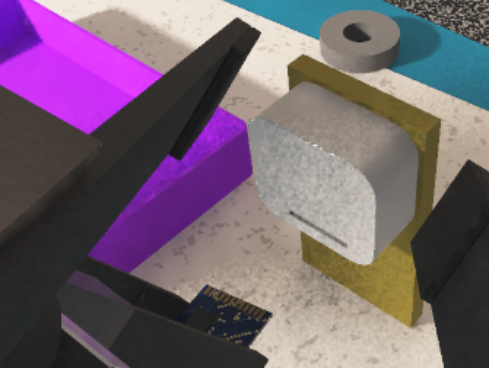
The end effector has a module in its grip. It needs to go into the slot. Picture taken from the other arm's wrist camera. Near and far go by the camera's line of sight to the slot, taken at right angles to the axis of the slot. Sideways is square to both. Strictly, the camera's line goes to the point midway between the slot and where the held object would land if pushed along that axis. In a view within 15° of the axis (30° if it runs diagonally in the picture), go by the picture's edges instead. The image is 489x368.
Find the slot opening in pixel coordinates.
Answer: x=317, y=229
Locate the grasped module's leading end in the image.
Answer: x=239, y=299
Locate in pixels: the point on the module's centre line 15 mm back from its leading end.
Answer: x=213, y=331
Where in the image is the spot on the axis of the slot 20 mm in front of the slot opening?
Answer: x=282, y=262
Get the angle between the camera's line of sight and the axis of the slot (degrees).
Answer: 61°
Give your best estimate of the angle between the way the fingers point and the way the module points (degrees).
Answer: 58°
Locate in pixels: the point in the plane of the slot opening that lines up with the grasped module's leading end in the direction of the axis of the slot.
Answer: x=317, y=225
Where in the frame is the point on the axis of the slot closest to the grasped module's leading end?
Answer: x=240, y=303
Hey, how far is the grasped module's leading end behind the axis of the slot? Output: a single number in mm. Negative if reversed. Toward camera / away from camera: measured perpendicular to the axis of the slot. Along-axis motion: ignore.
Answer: -1.4
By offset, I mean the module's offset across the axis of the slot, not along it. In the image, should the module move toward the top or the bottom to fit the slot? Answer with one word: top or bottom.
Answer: bottom
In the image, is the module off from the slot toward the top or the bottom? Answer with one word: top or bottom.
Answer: top
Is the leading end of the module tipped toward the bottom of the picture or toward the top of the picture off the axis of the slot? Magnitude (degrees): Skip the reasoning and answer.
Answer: Up, 7°
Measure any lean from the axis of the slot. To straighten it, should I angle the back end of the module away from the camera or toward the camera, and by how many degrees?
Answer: Away from the camera, 9 degrees
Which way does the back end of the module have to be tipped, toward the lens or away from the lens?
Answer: Away from the lens
